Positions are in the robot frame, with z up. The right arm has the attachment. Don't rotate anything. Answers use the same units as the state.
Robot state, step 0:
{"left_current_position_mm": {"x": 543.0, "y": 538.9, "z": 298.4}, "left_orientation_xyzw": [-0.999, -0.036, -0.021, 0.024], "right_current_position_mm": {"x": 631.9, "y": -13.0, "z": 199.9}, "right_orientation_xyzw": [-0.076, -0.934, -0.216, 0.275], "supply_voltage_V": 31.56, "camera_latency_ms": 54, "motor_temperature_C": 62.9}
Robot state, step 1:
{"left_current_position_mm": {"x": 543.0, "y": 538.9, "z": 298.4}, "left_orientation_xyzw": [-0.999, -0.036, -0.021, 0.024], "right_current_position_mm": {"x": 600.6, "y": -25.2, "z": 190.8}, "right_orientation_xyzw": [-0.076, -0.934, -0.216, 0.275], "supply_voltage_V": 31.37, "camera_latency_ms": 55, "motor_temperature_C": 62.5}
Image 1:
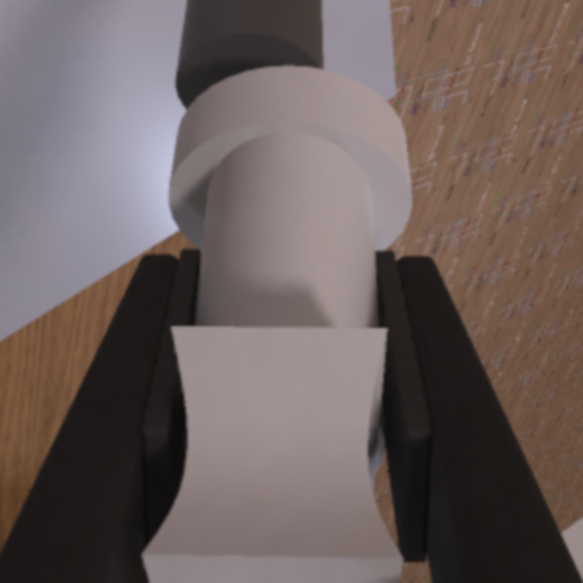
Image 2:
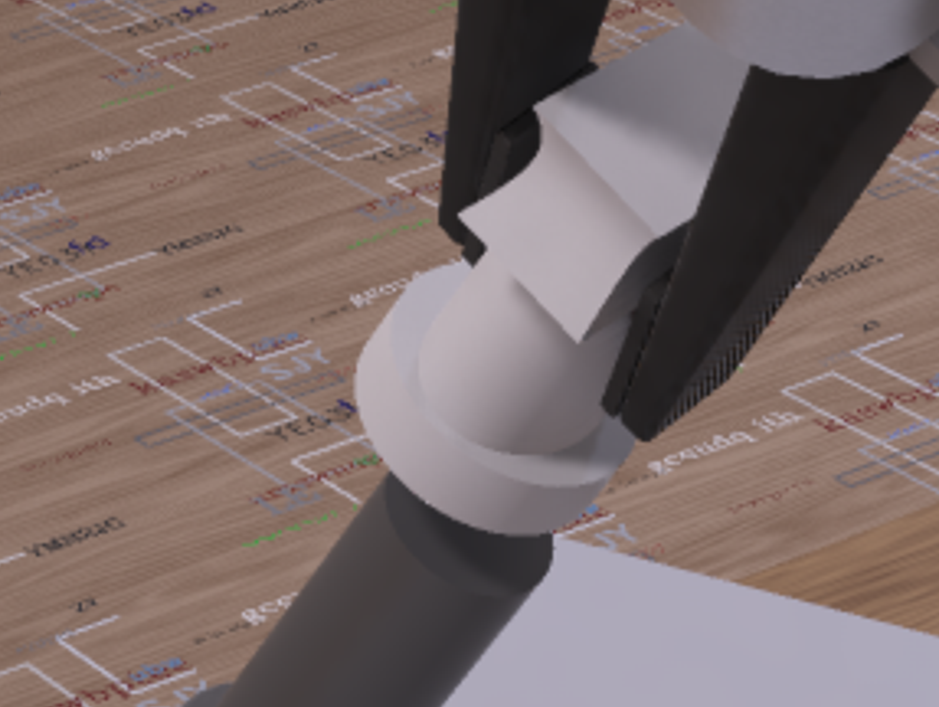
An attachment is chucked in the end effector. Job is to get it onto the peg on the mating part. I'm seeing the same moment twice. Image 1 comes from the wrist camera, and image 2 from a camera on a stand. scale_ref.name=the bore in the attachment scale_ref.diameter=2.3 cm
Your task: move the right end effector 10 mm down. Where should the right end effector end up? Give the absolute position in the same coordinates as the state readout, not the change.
{"x": 600.6, "y": -25.2, "z": 180.8}
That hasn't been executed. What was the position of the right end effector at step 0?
{"x": 631.9, "y": -13.0, "z": 199.9}
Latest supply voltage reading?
31.37 V
